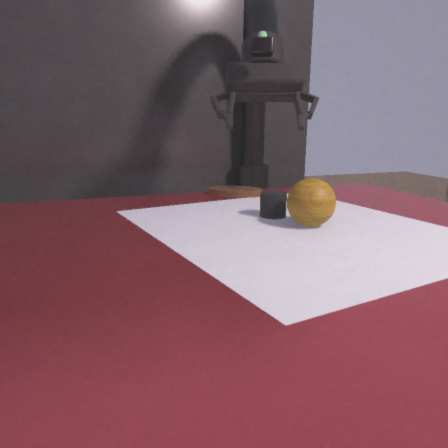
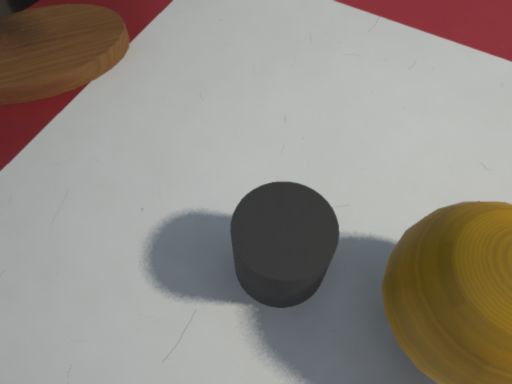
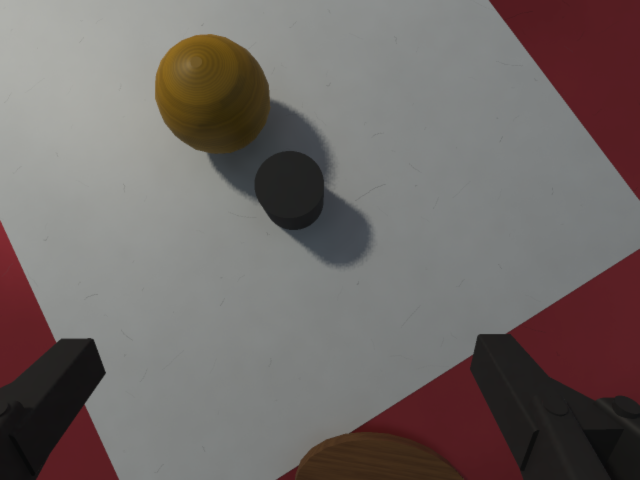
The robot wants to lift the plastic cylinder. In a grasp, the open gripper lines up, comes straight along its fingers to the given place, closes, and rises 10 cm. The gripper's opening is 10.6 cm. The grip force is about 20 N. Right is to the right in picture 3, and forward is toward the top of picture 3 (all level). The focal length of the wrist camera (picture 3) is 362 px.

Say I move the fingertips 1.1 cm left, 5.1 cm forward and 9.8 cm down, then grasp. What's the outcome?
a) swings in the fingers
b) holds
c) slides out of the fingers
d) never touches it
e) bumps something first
d
